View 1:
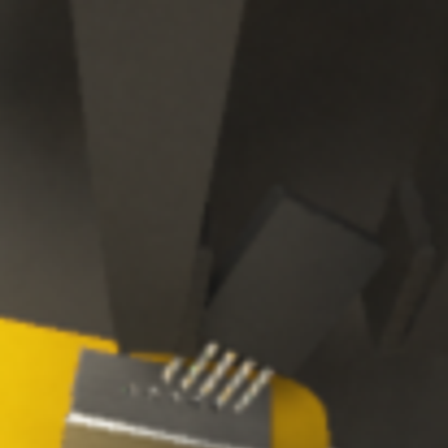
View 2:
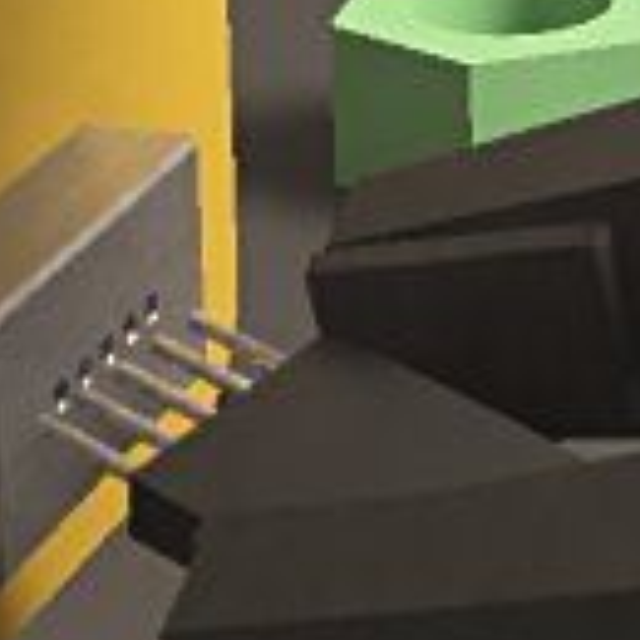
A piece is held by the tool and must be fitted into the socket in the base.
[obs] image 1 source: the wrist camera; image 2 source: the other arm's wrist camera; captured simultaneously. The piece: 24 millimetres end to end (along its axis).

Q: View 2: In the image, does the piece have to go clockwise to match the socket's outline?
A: Yes.
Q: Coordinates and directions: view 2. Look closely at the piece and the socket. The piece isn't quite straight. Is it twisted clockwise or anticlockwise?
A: anticlockwise
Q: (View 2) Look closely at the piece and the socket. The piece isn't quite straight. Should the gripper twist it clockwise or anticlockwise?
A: clockwise
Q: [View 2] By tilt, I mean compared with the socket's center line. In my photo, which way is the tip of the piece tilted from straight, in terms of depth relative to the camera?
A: Away from the camera
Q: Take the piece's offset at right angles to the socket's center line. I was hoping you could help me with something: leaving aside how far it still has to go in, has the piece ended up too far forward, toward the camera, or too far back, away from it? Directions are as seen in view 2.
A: forward
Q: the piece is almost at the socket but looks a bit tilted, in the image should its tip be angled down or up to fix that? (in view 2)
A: its tip should be angled down.
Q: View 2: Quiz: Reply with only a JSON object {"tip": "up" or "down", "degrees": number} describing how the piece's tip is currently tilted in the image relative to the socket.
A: {"tip": "up", "degrees": 17}
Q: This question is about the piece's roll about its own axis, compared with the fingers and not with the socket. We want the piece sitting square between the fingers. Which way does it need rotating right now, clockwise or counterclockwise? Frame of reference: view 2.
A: It needs rotating clockwise, by 4°.
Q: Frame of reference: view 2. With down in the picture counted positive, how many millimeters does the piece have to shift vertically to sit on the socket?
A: -0.9 mm
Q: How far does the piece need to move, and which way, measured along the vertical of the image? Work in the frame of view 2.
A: 0.9 mm toward the top
